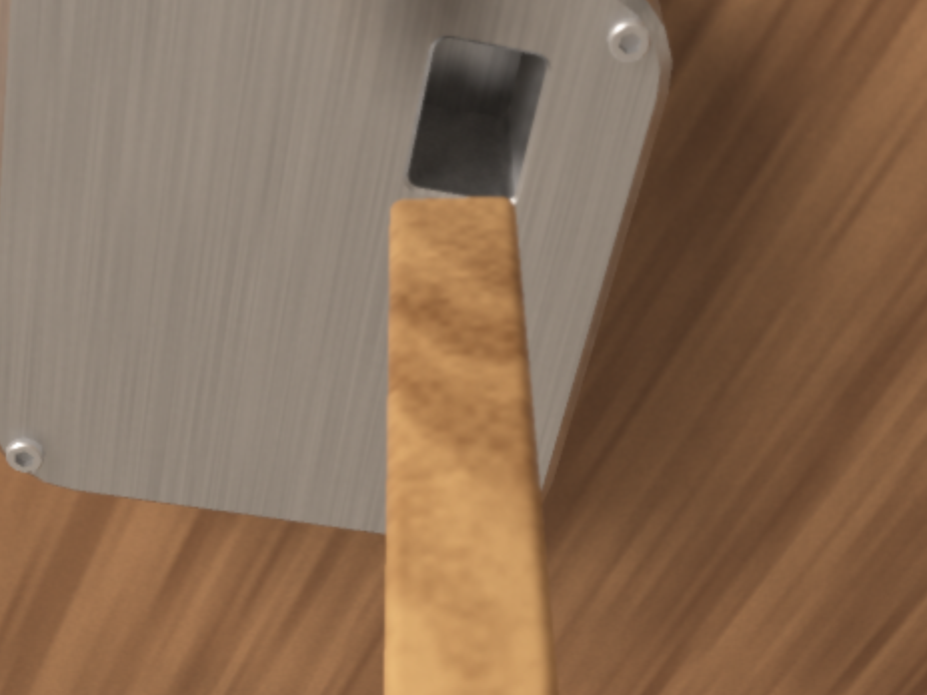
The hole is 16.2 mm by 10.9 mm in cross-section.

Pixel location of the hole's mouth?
(476, 125)
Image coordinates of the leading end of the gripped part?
(455, 279)
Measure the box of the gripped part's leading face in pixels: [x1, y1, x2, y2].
[389, 196, 517, 358]
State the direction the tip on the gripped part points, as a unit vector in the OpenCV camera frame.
[-0.06, -0.64, 0.76]
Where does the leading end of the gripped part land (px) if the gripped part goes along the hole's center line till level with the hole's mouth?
(450, 127)
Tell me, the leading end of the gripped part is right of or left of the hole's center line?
Left
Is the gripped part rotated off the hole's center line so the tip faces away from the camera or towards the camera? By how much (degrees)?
1.1 degrees away
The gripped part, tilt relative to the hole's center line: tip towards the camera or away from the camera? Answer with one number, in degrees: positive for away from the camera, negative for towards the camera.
1.1
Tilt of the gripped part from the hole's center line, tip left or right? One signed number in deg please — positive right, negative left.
-0.2
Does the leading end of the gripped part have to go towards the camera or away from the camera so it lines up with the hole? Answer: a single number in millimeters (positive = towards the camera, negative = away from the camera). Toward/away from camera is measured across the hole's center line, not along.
0
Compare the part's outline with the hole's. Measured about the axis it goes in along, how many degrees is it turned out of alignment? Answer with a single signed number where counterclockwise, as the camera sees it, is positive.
+12.9 degrees
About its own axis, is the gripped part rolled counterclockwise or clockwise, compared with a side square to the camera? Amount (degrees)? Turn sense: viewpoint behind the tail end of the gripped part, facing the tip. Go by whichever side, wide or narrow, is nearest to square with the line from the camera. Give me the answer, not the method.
0.3 degrees clockwise
